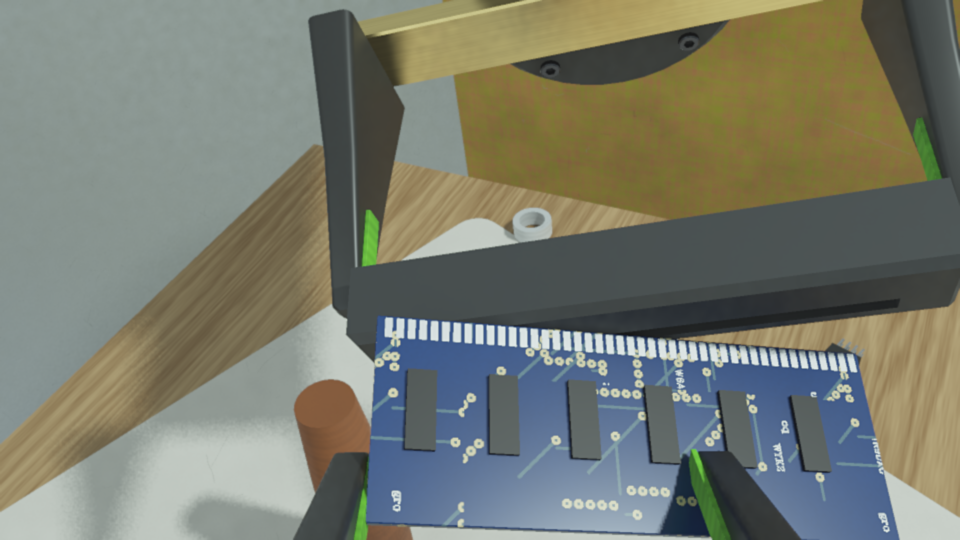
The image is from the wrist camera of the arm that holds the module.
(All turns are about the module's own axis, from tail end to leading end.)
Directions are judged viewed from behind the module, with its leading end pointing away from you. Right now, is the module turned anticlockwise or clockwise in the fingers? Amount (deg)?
11° clockwise
